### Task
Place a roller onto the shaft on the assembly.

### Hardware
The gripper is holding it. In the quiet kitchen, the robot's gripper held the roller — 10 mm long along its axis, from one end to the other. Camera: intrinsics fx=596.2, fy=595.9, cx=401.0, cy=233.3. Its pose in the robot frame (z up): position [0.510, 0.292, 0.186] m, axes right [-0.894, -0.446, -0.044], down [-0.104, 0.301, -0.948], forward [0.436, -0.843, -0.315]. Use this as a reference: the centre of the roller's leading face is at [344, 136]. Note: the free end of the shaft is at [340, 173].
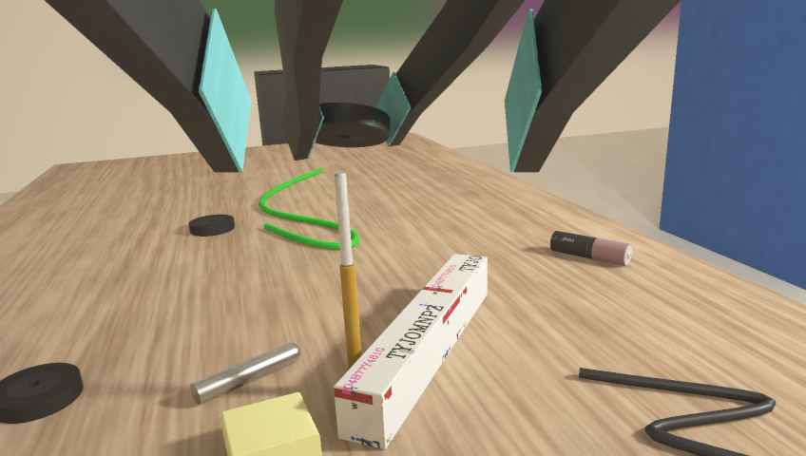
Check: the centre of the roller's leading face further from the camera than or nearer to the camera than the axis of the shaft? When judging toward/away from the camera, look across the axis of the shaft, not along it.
further
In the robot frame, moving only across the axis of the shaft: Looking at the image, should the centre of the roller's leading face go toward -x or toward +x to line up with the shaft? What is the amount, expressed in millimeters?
-x, 6.6 mm
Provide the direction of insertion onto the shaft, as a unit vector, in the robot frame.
[0.00, 0.00, -1.00]
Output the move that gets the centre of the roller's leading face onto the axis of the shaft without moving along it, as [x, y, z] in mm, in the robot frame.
[-6.6, 16.8, 0.0]
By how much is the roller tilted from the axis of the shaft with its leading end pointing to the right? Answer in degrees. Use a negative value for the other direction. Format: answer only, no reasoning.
-6
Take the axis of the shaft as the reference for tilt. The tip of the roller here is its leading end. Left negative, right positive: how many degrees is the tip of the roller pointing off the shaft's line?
-6°
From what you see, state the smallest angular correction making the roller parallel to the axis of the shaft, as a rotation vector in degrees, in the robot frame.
[-24, -8, 0]
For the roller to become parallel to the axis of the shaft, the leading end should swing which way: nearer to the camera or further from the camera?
further
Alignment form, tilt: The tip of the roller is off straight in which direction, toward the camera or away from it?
The tip is off straight by 24° toward the camera.
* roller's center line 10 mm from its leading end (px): [345, 117]
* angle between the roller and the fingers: 69°
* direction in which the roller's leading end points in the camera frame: [-0.03, 0.99, -0.11]
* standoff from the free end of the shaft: 15.0 mm
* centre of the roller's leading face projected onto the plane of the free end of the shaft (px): [346, 165]
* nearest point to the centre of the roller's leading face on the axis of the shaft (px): [337, 142]
